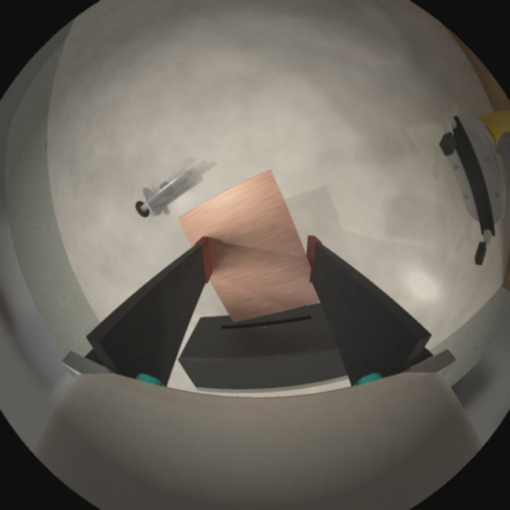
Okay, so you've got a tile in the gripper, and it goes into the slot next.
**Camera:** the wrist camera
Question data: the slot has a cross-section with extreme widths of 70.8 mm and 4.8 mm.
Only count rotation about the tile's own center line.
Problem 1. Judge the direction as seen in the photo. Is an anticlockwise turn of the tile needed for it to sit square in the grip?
Yes

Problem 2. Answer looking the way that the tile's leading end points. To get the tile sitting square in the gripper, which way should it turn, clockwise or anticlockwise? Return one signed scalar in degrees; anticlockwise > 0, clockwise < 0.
13
